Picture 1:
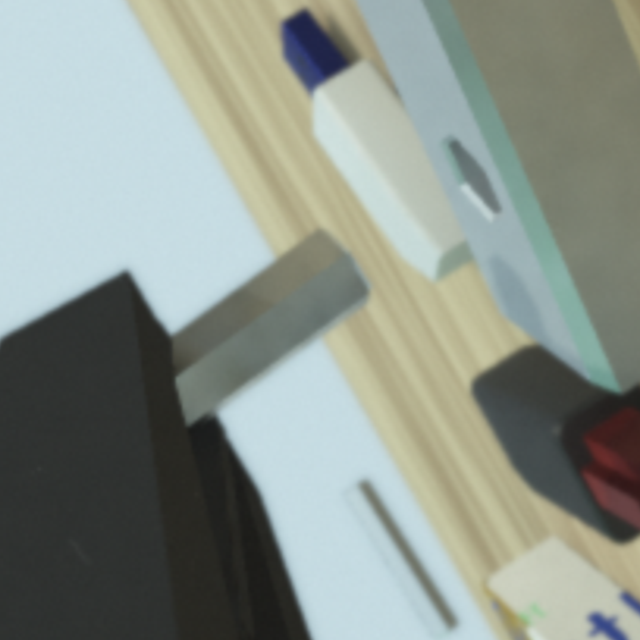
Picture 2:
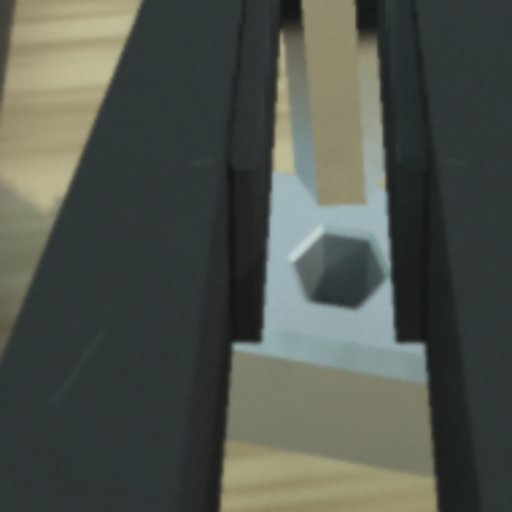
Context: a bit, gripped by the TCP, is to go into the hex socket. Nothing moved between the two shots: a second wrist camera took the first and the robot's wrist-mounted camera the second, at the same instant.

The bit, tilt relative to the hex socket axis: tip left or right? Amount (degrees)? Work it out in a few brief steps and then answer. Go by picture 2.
Tip at x=341, y=174
20 mm back along its center line: x=331, y=20
If it were straight, that would be at x=346, y=14
The difference has a component of 14.6 px left
At about 11.31 px/mm, that's 14.6 / 11.31 = 1.3 mm
Its back end leans asin(1.3 / 20) = 4° that way, so its tip points right
Final answer: 4° right
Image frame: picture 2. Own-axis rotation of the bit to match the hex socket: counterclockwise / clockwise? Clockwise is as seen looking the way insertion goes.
clockwise
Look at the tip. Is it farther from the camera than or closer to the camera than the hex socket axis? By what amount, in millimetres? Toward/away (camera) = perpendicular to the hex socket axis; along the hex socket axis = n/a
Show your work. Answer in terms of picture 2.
Picture 2: tip at x=341, y=174, hex socket at x=339, y=266
Picture 1: tip at x=348, y=262, hex socket at x=471, y=178
Let g be the gap along the axis, d the offset away from picture 2's camera, and s the offset to the right in picture 2
s ≈ 0.0 mm
In picture 2 it looks 7.9 mm out along the axis: 0.62 g + 0.79 d = 7.9
In picture 1 it looks 14.0 mm out along the axis: 0.96 g + 0.25 d - 0.1 s = 14.0
Solving: g = 15.1 mm, d = -1.8 mm
Final answer: 1.8 mm closer
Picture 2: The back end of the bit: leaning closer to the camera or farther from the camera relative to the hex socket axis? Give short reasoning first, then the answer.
If it were straight, the bit would be seen about 41° from end-on
It's seen about 39° from end-on
Its back end leans 41 - 39 = 2° closer to the camera, so its tip points farther from the camera
Final answer: closer
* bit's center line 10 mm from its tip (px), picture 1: x=263, y=324
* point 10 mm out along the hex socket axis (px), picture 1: x=385, y=232
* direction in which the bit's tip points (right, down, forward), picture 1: [0.81, -0.56, 0.15]
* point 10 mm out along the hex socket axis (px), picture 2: x=341, y=196
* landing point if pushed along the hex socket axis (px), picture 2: x=338, y=280
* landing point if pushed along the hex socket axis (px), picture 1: x=478, y=181
